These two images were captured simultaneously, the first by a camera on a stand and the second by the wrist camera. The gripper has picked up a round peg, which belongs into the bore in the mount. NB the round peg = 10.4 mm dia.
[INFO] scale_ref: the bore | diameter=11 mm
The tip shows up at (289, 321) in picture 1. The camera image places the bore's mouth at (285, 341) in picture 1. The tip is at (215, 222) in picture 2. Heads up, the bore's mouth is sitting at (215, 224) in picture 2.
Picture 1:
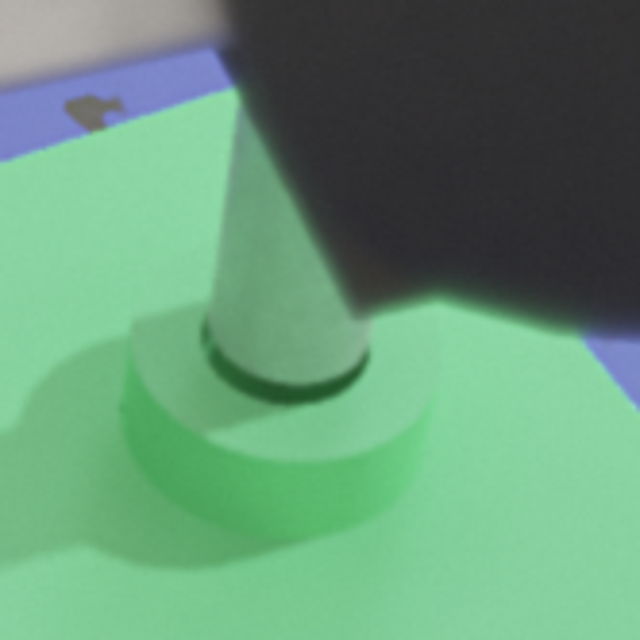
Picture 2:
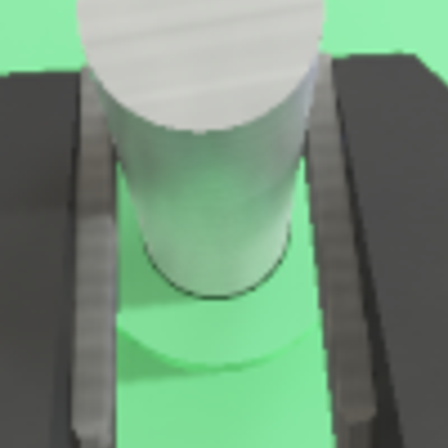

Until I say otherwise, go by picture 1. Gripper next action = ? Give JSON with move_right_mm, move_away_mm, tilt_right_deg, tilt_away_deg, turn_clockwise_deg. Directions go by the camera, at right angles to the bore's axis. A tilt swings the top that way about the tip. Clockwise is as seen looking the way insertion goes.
{"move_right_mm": -0.1, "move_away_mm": 0.1, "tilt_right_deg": 0, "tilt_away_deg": 0, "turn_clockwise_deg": 0}
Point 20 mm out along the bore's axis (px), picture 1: (319, 123)
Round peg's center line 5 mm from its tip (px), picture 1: (298, 269)
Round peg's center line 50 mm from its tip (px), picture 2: (207, 101)
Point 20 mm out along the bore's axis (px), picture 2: (213, 183)
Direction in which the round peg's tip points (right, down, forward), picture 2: [-0.01, 0.22, 0.98]
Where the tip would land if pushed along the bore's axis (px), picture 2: (215, 226)
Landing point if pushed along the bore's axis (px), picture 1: (286, 343)

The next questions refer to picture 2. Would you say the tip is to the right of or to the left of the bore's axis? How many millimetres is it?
0 mm
